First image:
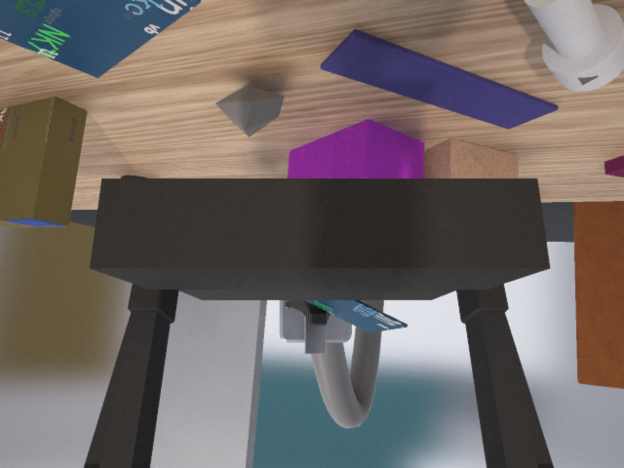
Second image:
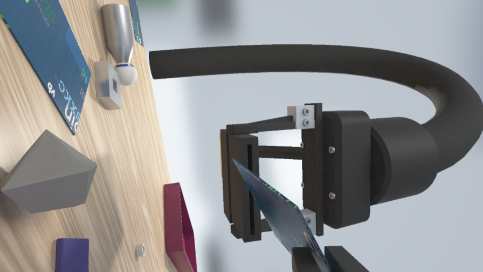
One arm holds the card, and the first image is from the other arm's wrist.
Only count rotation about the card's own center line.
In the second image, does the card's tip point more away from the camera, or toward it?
away
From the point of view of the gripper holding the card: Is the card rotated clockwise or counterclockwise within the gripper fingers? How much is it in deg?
counterclockwise, 27 degrees
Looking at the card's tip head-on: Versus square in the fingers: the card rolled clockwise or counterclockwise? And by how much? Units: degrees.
clockwise, 27 degrees
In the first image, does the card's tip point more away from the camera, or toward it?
toward
